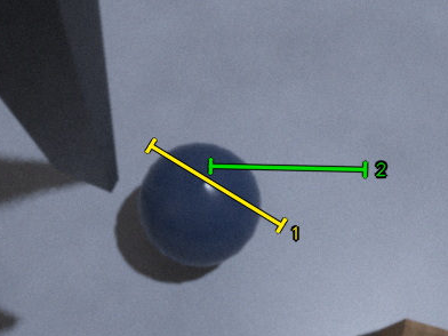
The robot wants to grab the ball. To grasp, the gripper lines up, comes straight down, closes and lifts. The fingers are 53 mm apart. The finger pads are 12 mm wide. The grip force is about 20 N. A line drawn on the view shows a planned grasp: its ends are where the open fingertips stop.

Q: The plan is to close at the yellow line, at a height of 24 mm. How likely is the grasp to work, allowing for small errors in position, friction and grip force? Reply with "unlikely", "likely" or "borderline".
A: likely
